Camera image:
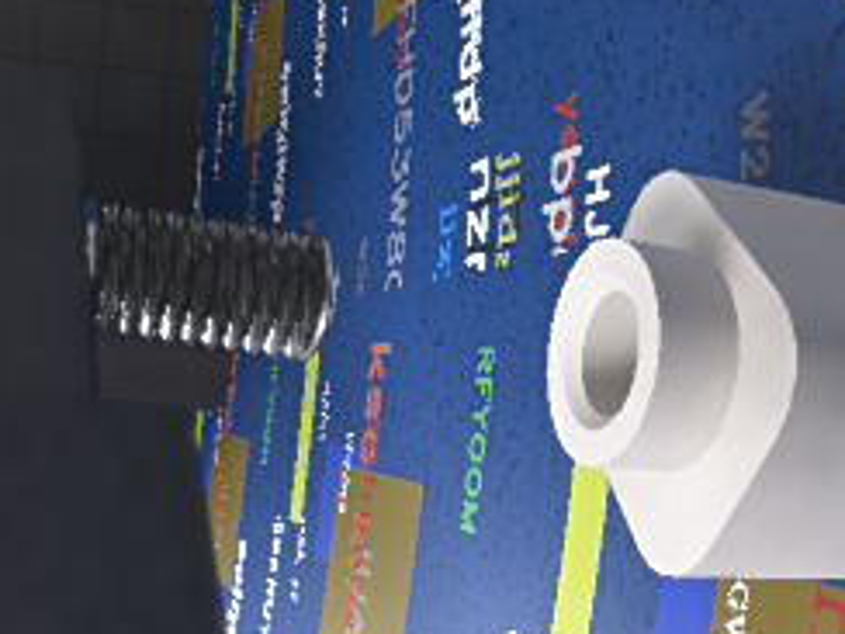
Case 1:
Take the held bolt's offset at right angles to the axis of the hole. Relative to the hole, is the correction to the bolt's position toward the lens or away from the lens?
Away from the lens

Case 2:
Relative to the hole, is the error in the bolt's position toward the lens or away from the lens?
Toward the lens

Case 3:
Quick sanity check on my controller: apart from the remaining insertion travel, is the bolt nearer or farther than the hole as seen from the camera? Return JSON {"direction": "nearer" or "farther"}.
{"direction": "nearer"}

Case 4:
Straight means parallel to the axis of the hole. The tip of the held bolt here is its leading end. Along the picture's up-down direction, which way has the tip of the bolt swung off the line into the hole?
Downward

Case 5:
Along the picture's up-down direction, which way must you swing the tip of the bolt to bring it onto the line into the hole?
Upward

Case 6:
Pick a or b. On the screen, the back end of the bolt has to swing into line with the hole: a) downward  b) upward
a

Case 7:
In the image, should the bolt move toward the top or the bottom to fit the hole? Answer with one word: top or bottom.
bottom

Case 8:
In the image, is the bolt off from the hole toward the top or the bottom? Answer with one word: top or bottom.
top
